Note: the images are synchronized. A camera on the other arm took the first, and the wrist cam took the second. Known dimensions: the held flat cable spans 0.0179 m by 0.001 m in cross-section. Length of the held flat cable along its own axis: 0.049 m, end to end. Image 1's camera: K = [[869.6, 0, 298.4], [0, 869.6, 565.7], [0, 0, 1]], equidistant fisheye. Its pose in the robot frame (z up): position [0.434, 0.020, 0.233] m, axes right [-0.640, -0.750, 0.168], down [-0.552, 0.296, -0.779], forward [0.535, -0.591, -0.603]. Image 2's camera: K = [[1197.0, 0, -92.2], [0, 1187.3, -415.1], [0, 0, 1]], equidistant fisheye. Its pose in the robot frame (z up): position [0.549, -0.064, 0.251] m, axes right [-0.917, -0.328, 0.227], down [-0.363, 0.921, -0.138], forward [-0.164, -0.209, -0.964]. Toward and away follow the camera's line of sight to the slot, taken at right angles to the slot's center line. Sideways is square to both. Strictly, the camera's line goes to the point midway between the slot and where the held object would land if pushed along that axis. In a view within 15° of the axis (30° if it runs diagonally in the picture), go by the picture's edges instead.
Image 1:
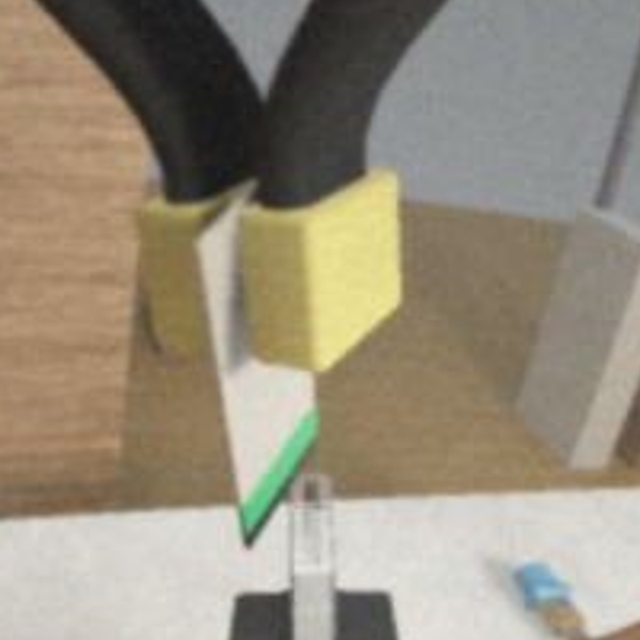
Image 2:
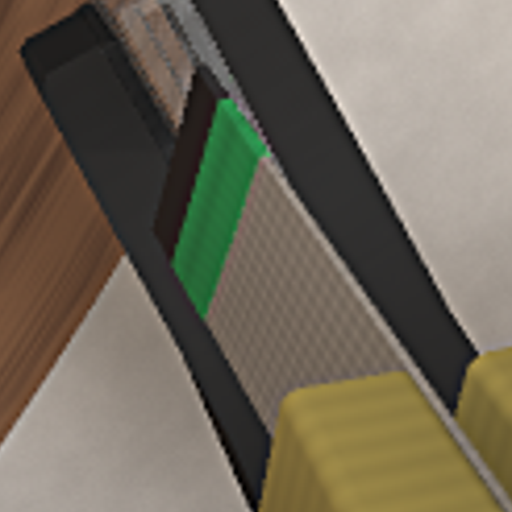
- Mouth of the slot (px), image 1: (311, 519)
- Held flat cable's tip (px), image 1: (281, 496)
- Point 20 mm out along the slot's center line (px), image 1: (309, 386)
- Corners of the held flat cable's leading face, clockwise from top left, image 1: (310, 446), (316, 449), (250, 550), (243, 547)
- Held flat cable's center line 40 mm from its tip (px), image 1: (259, 263)
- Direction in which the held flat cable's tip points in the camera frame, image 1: [0.04, 0.49, 0.87]
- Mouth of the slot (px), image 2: (206, 104)
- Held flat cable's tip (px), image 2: (178, 152)
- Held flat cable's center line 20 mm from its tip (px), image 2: (299, 346)
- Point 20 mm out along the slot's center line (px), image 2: (301, 220)
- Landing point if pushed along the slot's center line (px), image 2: (164, 131)
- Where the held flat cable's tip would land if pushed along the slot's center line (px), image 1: (282, 520)
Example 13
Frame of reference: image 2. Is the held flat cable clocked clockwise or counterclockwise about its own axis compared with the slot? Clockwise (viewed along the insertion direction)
Clockwise
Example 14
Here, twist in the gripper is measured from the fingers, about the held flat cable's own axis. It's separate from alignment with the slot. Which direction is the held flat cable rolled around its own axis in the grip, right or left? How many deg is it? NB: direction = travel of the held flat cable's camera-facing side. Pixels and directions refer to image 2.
Right, 2 degrees
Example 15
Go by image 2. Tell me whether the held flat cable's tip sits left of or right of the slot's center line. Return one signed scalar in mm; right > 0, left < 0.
-3.9
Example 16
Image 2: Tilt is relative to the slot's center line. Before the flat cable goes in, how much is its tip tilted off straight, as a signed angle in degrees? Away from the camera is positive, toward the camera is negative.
-21°
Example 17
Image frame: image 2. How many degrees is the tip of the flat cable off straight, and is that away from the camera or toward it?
21°, toward the camera
